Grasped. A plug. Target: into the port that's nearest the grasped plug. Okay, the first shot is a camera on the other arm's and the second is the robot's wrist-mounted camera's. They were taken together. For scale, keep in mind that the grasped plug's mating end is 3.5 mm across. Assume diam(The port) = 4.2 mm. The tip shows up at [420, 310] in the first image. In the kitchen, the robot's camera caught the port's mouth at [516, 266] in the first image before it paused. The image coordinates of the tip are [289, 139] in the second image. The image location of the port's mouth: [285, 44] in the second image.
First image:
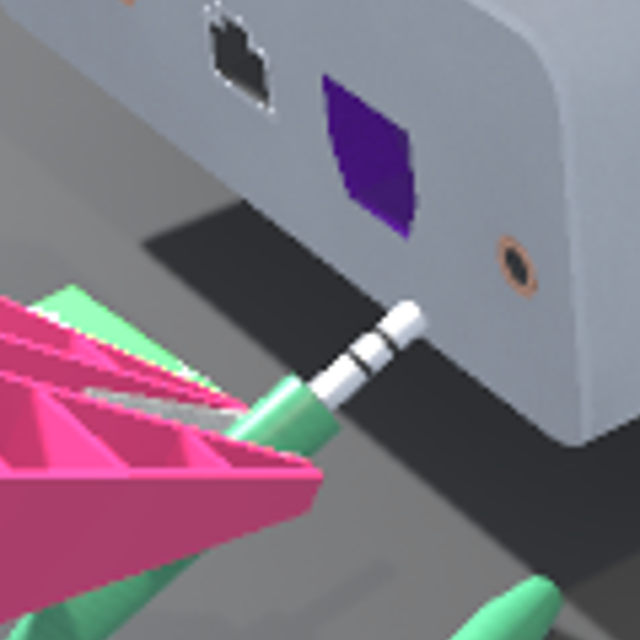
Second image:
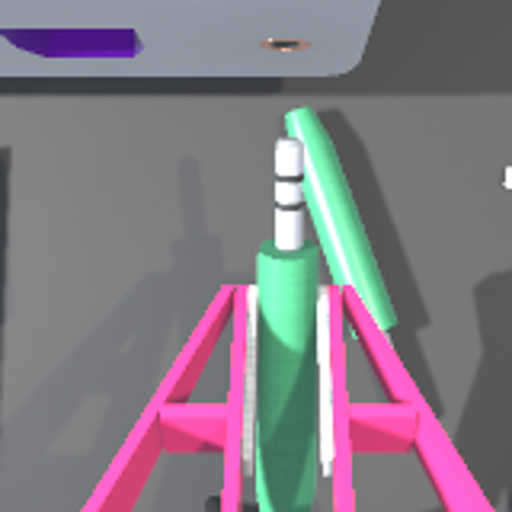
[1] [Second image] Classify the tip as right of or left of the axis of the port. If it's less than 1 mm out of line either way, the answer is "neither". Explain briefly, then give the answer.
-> Tip at [289, 139], port at [285, 44]
Gap along the axis ≈ 12.4 mm
Pushed straight in, it lands at [289, 43]
Its miss has a component of 4.3 px right
Scale that way ≈ 7.54 px/mm
Offset = 4.3 / 7.54 = 0.6 mm
So: neither
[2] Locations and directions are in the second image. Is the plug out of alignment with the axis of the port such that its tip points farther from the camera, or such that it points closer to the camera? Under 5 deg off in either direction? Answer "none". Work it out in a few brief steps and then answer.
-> If it were straight, the plug would be seen about 82° from end-on
It's seen about 105° from end-on
Its rear end leans 105 - 82 = 23° farther from the camera, so its tip points closer to the camera
So: closer
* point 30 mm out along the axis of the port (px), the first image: [267, 379]
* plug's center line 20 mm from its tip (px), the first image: [270, 443]
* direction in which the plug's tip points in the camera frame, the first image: [0.69, -0.65, 0.31]
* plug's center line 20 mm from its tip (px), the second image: [288, 295]
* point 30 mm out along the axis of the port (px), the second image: [285, 288]
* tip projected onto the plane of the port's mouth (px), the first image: [519, 265]
